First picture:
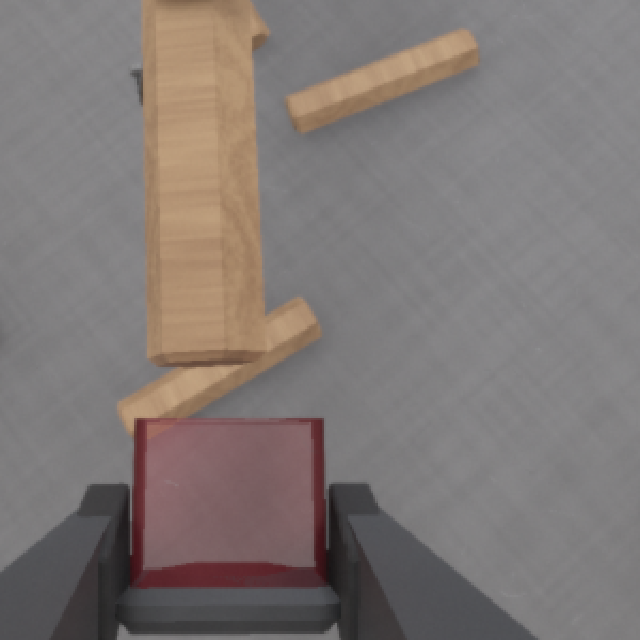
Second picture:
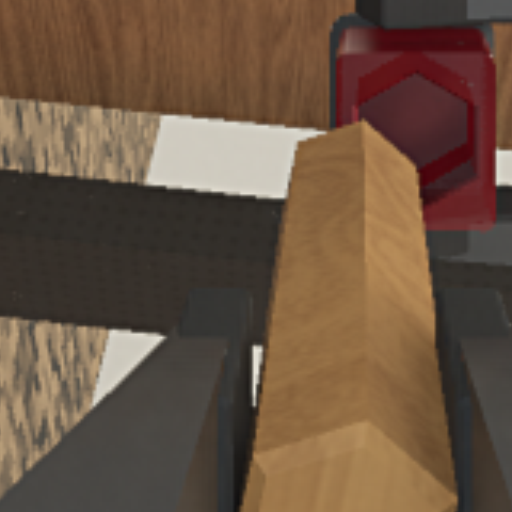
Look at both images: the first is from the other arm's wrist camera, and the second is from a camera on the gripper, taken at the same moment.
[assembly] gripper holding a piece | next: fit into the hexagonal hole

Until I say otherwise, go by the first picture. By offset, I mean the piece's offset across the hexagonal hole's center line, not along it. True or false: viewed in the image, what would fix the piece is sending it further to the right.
True
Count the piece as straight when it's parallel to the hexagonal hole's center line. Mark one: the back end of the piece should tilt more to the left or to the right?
right
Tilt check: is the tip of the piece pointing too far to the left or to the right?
right
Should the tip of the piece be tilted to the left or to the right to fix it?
The tip should be tilted to the left.
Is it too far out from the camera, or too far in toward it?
Too far out from the camera, 8 mm.
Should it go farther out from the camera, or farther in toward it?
Farther in toward the camera, 8 mm.
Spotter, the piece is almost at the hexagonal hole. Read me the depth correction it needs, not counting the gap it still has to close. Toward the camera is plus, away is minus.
+8 mm
